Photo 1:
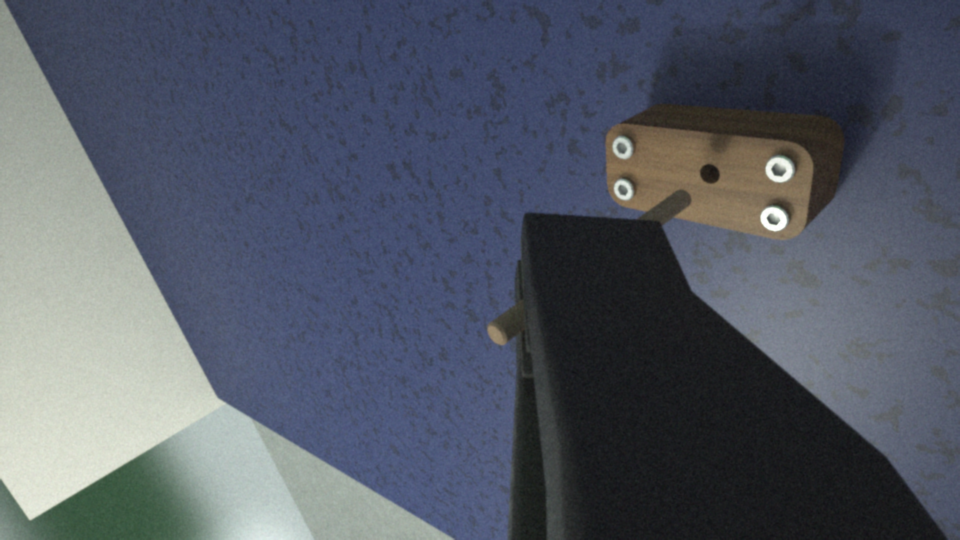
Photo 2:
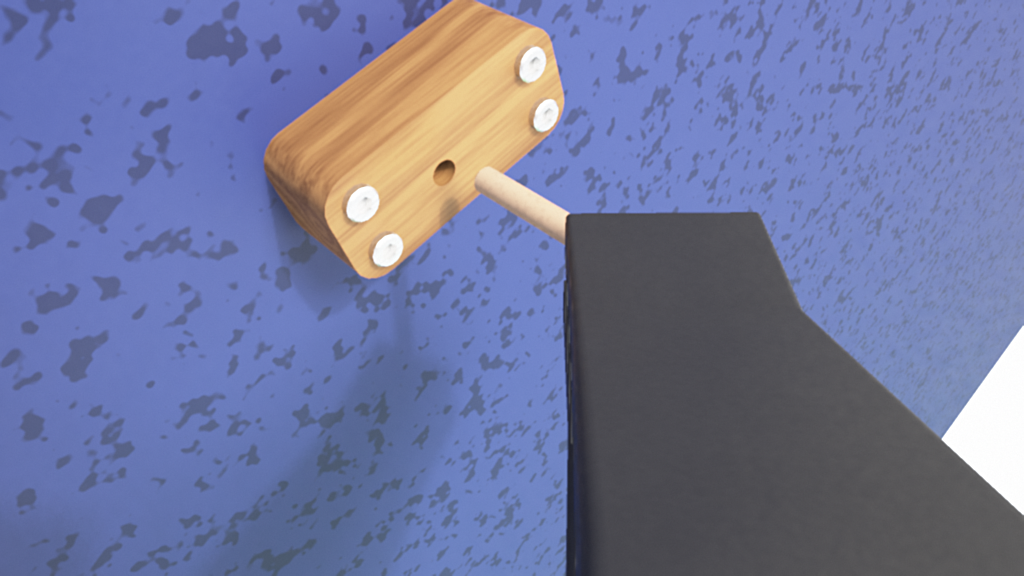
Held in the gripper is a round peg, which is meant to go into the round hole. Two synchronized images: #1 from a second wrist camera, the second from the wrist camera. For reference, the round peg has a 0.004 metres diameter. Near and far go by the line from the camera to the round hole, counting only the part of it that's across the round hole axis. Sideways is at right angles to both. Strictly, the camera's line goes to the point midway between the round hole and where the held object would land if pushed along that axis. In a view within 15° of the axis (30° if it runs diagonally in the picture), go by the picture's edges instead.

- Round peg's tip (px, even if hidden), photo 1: [683, 197]
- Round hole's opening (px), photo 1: [709, 173]
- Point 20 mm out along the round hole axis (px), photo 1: [660, 209]
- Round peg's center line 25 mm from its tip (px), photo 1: [614, 247]
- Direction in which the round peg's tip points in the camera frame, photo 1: [0.70, -0.43, 0.57]
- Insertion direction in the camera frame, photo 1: [0.70, -0.43, 0.57]
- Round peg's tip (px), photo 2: [482, 178]
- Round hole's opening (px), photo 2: [444, 172]
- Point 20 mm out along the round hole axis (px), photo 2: [534, 229]
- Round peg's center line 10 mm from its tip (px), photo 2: [529, 206]
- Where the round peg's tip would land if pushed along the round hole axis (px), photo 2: [446, 156]
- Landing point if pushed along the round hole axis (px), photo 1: [703, 183]
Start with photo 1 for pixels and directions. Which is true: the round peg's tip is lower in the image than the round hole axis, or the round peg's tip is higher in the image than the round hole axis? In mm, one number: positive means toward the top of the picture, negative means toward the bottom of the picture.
-0.8
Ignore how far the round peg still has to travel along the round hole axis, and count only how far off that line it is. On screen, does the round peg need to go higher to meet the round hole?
Yes
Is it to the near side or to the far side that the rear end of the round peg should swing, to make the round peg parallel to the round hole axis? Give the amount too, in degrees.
0°
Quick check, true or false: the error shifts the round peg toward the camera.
False
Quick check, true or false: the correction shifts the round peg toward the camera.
True
